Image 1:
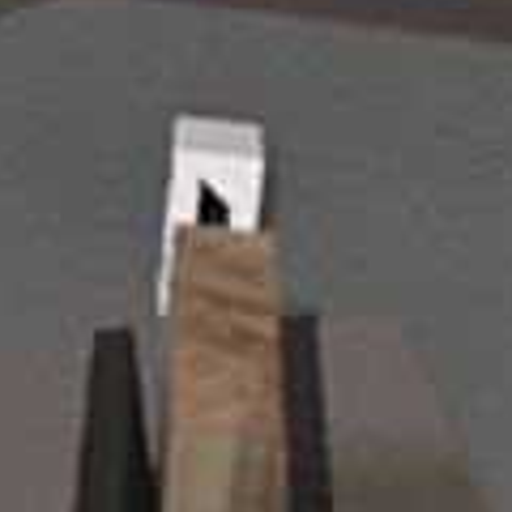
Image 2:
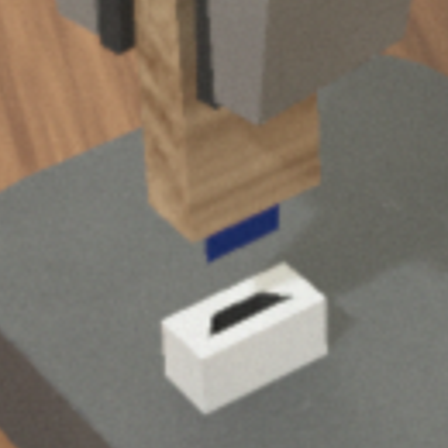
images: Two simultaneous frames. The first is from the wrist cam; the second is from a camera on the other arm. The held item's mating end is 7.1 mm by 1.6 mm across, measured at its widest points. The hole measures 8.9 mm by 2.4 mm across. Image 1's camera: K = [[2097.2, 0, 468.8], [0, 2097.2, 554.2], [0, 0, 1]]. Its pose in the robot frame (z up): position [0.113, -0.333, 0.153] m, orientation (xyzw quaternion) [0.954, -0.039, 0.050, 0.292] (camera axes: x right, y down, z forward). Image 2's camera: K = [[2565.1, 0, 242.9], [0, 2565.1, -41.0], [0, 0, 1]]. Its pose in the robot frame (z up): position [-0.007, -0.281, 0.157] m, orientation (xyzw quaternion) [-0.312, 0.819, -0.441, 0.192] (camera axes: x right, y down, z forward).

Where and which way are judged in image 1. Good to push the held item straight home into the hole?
Yes. It's lined up and straight, so push it straight in.
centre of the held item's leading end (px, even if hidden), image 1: (211, 280)
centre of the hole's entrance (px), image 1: (210, 237)
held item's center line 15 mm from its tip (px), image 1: (215, 390)
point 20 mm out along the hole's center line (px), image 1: (216, 377)
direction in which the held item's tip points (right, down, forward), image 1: [-0.12, -0.55, 0.83]
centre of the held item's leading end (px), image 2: (237, 241)
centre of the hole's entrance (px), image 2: (243, 309)
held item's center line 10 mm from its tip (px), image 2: (231, 142)
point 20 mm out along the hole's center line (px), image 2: (233, 112)
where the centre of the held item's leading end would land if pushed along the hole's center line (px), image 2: (241, 311)
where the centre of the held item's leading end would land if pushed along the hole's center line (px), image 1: (210, 233)
